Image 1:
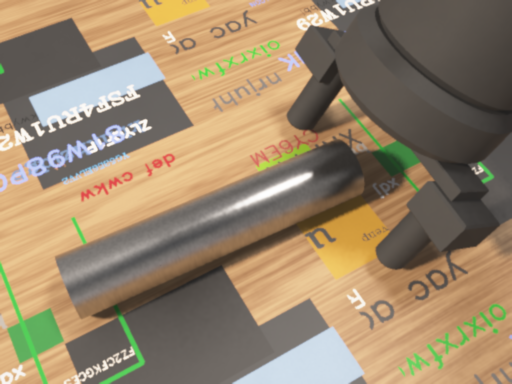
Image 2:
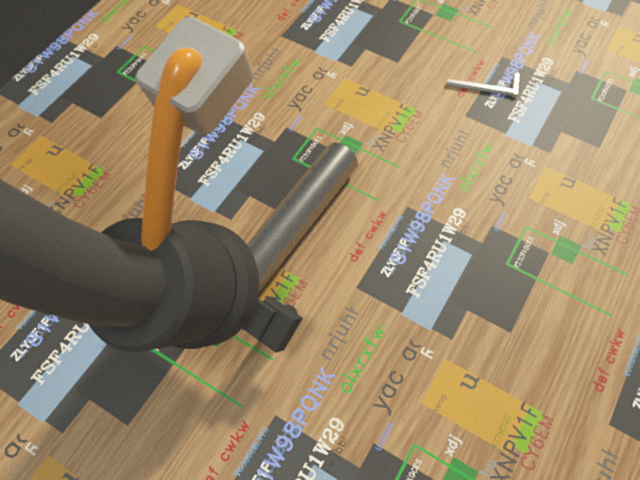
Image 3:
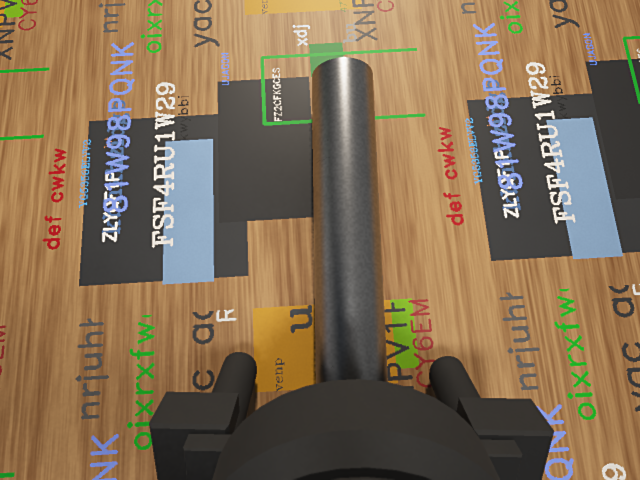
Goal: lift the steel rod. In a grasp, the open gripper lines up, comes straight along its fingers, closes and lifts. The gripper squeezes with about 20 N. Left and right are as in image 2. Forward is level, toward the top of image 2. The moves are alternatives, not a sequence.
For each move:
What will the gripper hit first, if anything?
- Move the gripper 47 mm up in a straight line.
Nothing
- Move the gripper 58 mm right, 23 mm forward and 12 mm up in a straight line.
The steel rod
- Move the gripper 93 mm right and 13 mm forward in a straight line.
The steel rod
